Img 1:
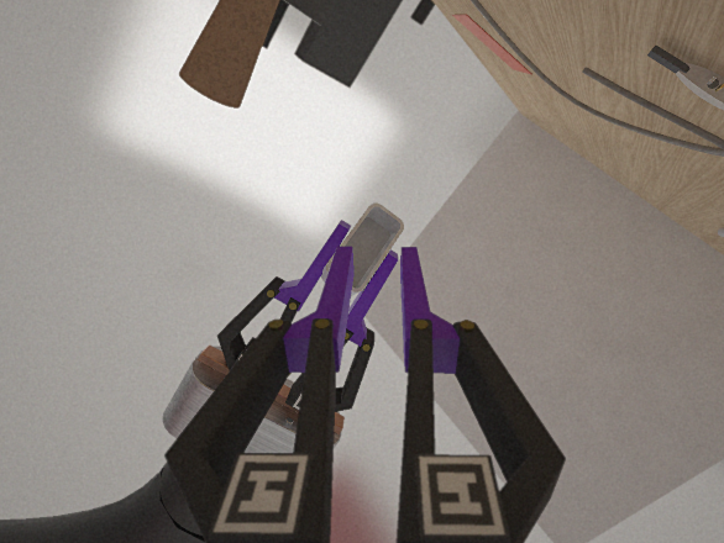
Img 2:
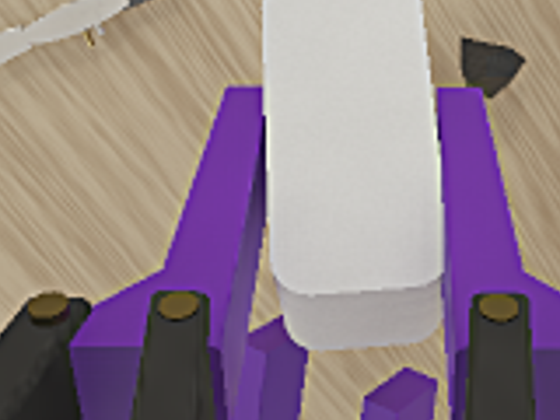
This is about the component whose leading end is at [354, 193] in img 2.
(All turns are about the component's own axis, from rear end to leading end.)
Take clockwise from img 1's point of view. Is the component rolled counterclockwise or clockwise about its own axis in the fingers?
Clockwise

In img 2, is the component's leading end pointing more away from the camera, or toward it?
Away

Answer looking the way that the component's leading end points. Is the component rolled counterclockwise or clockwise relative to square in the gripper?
Counterclockwise

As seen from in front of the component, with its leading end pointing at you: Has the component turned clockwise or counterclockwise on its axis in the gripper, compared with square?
Clockwise

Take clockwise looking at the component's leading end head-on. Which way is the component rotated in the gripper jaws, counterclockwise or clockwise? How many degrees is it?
Clockwise, 5°
